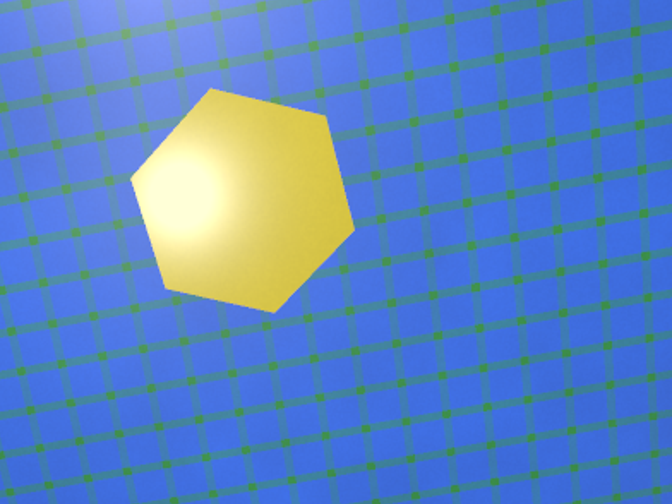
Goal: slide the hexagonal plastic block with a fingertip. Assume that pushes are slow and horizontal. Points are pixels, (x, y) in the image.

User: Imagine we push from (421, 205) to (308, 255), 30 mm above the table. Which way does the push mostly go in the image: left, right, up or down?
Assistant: left

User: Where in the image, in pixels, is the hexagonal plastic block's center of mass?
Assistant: (234, 203)

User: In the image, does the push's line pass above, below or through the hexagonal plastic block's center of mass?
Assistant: Below it

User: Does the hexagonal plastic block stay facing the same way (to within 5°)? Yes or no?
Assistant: No
